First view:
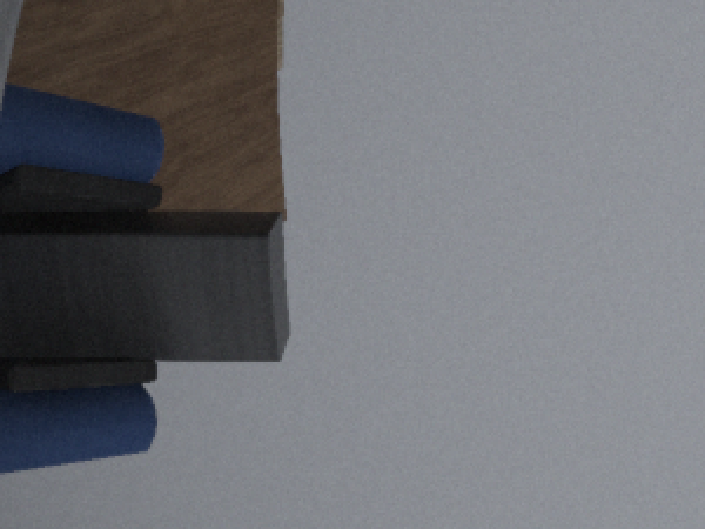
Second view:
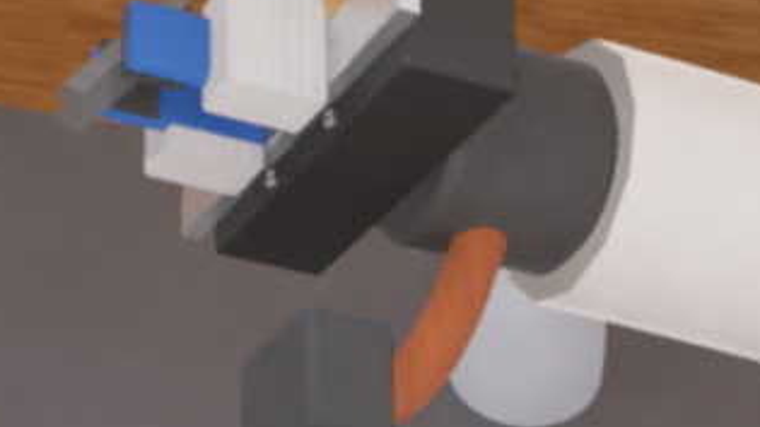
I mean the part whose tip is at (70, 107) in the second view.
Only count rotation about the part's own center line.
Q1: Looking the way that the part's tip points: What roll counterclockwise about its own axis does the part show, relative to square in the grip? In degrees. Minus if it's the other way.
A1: -28

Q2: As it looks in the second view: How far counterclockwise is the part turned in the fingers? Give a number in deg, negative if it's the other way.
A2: 28

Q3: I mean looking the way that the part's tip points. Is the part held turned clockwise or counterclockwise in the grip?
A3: Clockwise
